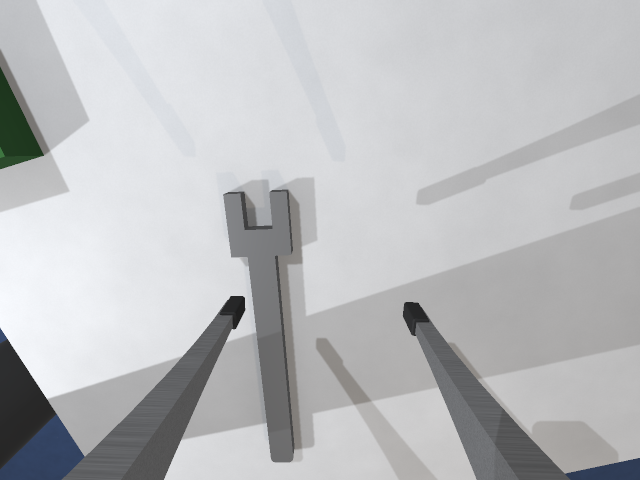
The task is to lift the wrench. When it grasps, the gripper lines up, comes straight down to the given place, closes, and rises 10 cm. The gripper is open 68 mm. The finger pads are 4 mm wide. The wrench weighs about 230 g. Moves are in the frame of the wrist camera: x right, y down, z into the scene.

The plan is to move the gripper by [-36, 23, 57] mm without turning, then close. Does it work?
Yes

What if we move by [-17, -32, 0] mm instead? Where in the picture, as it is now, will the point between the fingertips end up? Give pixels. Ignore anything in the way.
[285, 232]

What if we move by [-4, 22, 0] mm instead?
[315, 356]

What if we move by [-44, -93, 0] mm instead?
[221, 90]

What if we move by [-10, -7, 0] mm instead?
[300, 289]

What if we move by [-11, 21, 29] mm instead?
[301, 334]

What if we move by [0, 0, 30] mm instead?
[323, 293]

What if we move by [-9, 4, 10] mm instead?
[304, 310]
